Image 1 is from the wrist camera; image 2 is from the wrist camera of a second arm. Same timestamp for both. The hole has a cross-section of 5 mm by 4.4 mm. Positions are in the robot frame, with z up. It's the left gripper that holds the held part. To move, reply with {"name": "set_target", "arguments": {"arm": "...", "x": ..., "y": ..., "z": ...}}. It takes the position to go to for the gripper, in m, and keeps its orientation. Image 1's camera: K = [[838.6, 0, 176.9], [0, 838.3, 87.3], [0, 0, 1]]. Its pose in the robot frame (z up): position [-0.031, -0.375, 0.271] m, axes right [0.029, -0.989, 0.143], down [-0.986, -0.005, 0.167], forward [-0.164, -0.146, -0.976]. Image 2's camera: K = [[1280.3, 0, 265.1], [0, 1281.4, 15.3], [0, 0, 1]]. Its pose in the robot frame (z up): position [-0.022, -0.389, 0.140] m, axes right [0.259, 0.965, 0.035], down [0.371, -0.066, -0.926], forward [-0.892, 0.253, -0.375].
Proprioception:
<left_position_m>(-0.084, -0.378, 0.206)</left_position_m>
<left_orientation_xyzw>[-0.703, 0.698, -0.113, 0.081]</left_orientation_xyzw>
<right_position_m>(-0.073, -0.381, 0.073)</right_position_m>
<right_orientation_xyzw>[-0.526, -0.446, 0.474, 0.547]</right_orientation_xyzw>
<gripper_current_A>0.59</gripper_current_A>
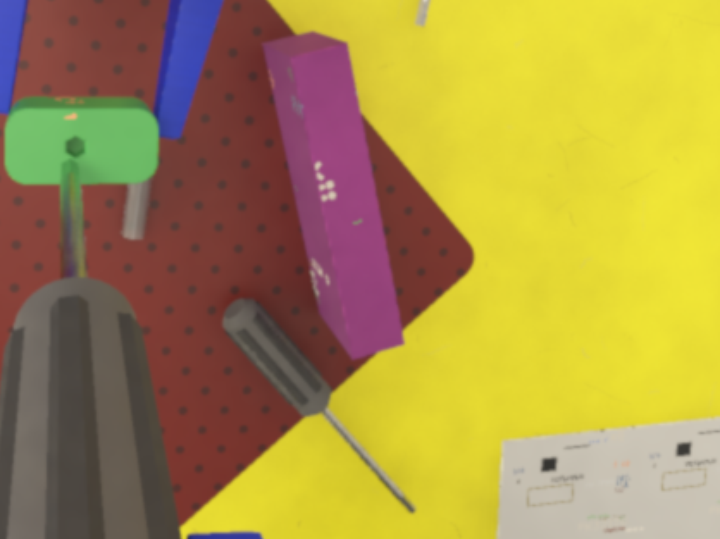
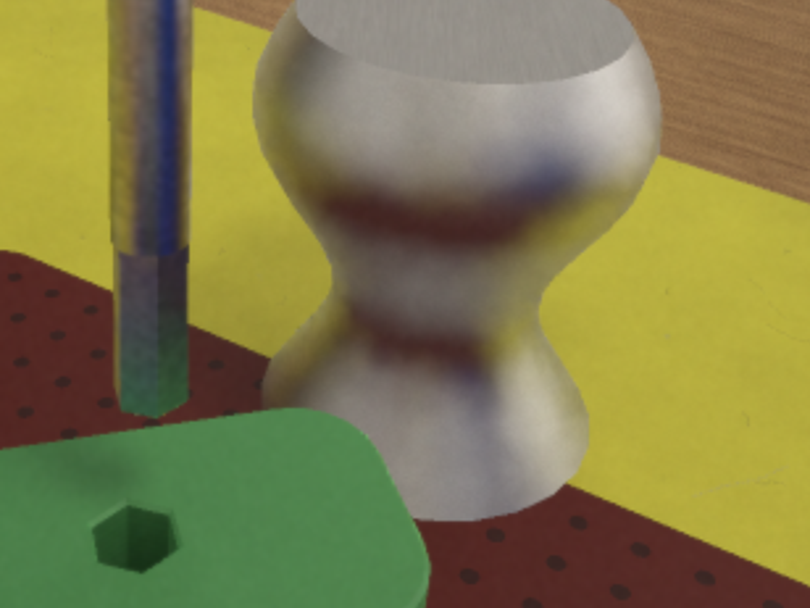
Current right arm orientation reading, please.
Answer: [-0.526, -0.446, 0.474, 0.547]
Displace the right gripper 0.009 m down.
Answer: {"name": "set_target", "arguments": {"arm": "right", "x": -0.073, "y": -0.381, "z": 0.064}}
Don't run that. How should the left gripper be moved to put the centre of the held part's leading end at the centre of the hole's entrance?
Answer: {"name": "set_target", "arguments": {"arm": "left", "x": -0.081, "y": -0.379, "z": 0.199}}
